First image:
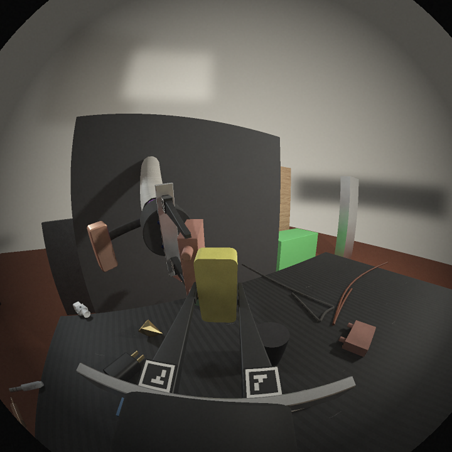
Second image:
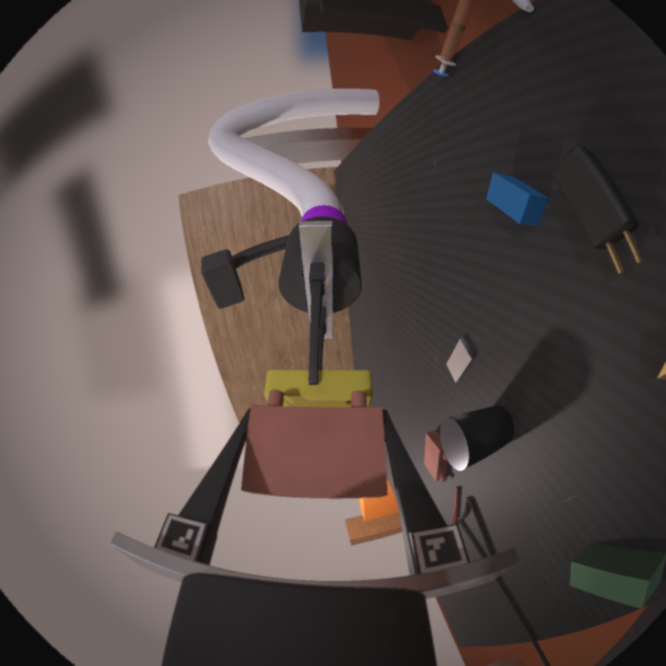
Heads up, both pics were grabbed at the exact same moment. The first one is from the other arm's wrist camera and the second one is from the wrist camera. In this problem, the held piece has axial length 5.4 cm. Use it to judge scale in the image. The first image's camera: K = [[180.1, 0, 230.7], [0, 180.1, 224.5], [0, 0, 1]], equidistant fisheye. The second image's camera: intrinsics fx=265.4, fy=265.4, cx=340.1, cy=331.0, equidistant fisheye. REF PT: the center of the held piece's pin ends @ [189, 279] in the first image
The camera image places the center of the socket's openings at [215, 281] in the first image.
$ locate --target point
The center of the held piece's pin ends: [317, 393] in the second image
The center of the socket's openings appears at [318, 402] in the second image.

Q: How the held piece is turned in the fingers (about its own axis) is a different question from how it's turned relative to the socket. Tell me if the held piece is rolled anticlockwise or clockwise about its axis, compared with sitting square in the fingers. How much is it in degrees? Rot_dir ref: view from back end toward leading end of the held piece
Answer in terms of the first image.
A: 0.0°

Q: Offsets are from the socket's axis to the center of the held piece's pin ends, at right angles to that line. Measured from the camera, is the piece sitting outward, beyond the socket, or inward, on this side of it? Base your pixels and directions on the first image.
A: Outward

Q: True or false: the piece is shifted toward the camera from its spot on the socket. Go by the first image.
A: False
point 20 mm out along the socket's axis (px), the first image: [217, 266]
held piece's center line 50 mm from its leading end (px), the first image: [196, 248]
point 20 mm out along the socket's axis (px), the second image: [317, 434]
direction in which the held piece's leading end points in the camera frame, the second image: [-0.01, -0.79, 0.62]
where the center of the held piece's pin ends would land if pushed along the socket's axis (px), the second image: [317, 388]
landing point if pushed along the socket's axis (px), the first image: [188, 281]
